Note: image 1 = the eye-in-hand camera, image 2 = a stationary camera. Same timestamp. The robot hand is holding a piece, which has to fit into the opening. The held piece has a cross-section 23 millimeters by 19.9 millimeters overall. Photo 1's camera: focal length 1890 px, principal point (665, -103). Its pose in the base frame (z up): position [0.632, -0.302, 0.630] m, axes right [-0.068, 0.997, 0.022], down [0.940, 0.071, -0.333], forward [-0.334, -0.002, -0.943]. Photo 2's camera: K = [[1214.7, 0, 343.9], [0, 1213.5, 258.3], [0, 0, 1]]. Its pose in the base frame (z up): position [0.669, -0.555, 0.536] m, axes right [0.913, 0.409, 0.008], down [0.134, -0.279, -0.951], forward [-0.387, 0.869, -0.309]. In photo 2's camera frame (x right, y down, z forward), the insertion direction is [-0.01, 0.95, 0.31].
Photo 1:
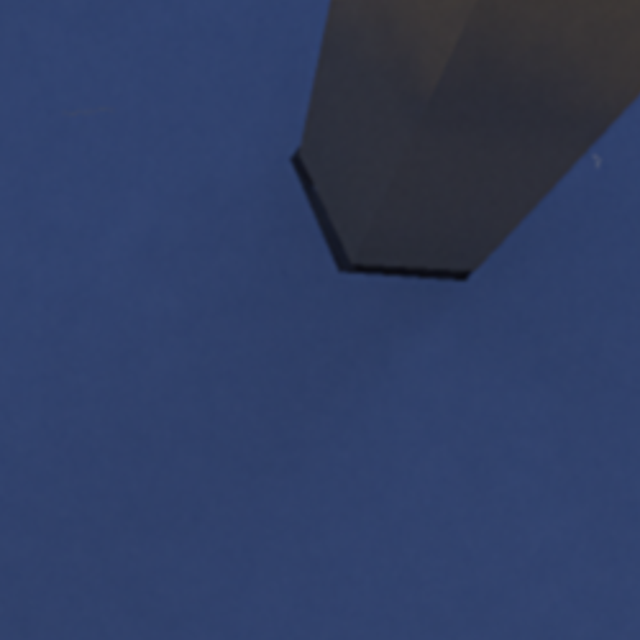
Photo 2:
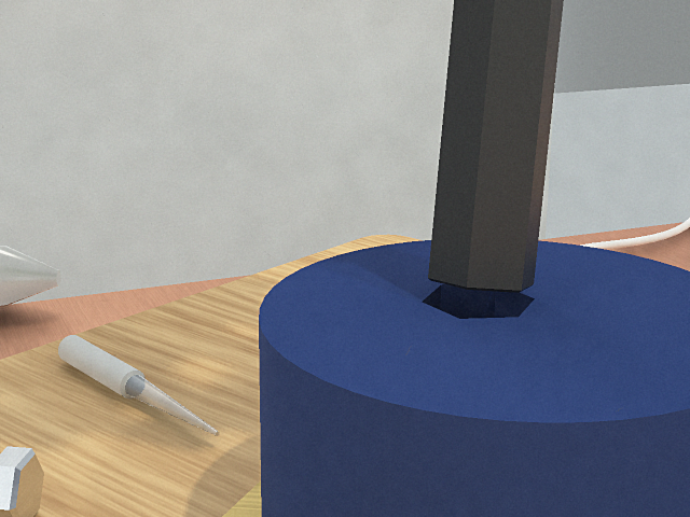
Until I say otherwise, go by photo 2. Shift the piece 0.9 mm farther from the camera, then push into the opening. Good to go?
Not yet. That move goes the wrong way. Tilt the piece's back end 3° left and 11° closer to the camera, pivoting on its tip. Twist it 2° clockwise, as seen from its back end. Move the piece 0.9 mm closer to the camera. Then slide it straight in.

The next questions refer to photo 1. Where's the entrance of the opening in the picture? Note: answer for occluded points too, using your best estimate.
(414, 167)

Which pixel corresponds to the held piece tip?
(421, 162)

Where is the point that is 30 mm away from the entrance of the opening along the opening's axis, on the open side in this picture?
(376, 94)

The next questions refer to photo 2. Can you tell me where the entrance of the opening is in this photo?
(478, 300)

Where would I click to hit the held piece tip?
(480, 283)

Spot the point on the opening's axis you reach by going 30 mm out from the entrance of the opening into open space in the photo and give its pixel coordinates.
(484, 161)

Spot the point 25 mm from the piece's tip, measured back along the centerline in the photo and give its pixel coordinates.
(492, 165)

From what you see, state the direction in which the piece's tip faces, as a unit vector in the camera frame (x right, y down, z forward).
[-0.08, 0.99, 0.13]

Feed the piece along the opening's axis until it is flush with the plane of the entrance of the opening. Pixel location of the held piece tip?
(480, 298)

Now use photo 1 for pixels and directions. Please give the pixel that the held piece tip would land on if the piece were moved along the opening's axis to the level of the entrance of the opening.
(424, 169)

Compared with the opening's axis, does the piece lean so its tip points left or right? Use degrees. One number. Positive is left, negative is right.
11

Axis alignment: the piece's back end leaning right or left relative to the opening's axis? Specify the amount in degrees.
11° right
